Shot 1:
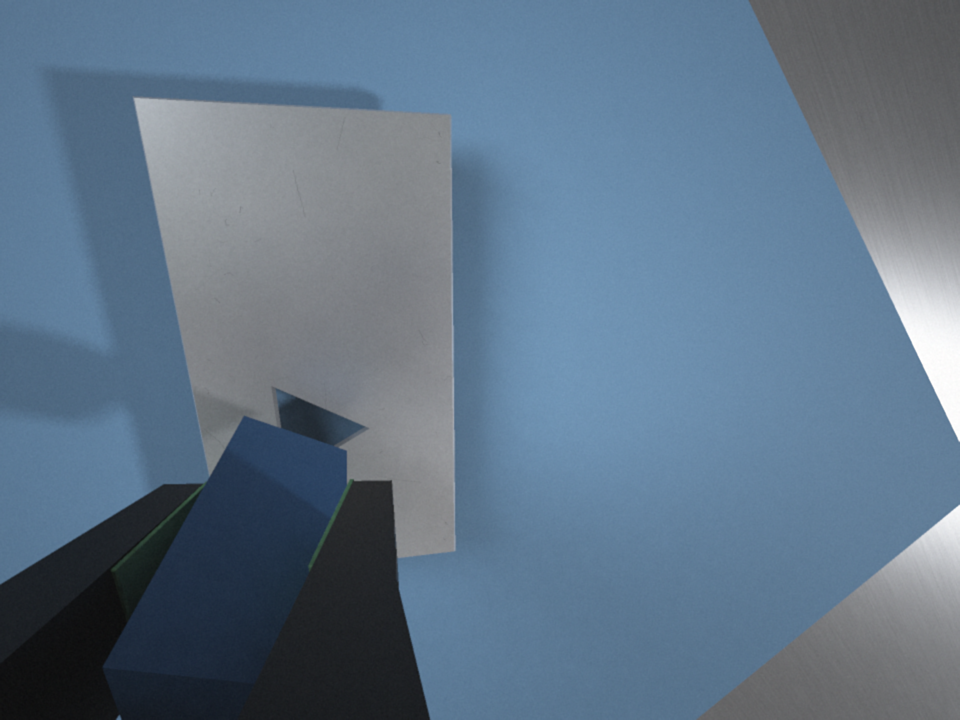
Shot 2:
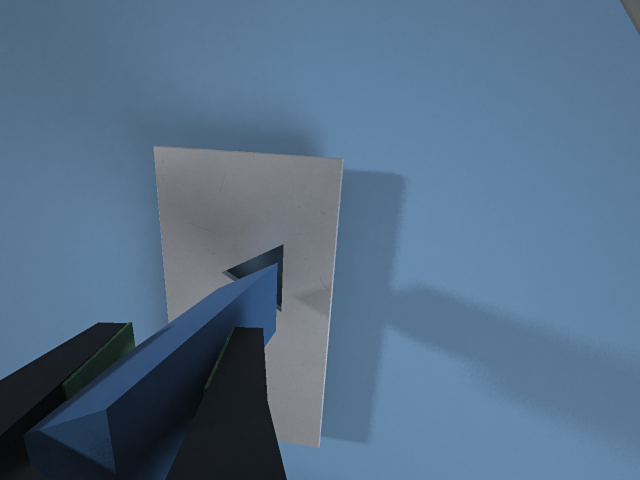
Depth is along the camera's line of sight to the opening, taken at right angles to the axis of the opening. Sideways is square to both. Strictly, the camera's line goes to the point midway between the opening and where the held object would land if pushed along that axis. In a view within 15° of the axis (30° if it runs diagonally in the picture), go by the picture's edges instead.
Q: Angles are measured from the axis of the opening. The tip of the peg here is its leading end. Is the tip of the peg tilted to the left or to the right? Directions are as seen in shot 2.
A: The tip is tilted to the right.
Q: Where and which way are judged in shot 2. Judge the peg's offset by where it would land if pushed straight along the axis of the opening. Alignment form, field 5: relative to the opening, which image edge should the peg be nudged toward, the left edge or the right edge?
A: Left edge
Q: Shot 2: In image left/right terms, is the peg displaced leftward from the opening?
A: No
